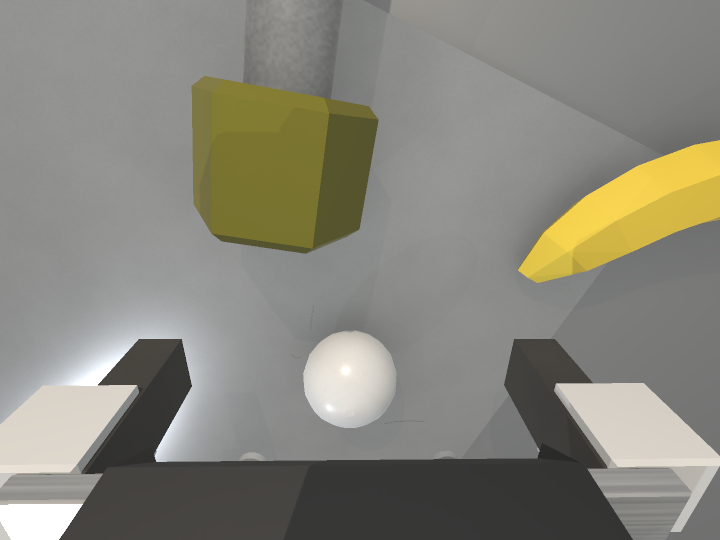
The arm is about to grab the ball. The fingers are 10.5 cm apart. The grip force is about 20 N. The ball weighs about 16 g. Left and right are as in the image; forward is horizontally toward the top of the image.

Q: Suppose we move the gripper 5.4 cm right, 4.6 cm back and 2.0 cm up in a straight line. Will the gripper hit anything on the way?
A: No
